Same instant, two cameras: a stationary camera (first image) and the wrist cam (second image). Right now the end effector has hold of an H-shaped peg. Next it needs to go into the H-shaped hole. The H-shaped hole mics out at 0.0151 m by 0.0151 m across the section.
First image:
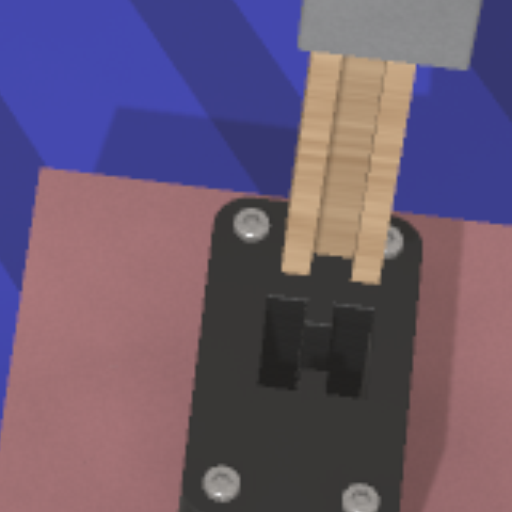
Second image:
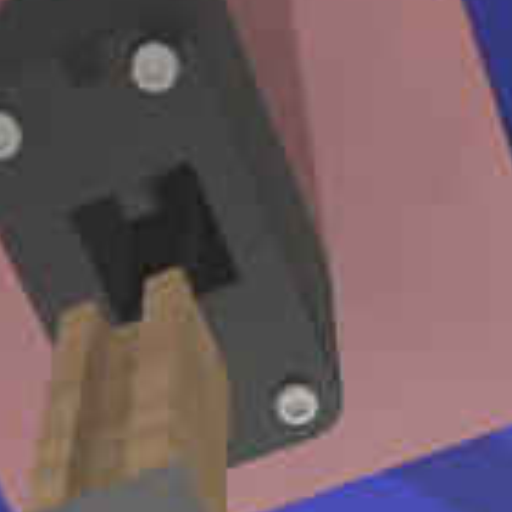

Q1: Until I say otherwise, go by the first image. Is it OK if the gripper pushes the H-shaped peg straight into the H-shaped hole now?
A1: Yes. It's lined up and straight, so guide it straight in.
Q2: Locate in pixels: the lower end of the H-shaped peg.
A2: [334, 238]
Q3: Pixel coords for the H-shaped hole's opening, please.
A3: [316, 346]
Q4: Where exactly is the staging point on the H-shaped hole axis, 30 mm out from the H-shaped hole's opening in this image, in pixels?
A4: [335, 224]
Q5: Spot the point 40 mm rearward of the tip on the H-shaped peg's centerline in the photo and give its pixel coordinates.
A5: [361, 62]
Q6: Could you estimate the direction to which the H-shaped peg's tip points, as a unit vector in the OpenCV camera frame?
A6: [-0.02, 0.62, 0.79]
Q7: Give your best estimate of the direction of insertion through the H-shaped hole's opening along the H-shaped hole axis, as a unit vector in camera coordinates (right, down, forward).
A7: [-0.02, 0.62, 0.79]
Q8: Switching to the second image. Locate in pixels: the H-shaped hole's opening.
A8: [155, 246]
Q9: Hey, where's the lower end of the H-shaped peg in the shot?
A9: [145, 344]
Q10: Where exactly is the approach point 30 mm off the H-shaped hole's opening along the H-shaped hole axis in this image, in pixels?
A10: [143, 357]
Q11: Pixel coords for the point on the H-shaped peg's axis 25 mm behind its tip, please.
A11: [134, 458]
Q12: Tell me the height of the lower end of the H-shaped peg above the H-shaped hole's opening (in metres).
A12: 0.0268 m
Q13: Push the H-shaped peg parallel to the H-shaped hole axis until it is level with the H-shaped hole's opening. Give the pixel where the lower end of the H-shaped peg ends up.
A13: [155, 246]
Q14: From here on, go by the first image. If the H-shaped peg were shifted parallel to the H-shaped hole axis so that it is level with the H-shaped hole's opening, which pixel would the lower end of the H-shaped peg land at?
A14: [317, 347]
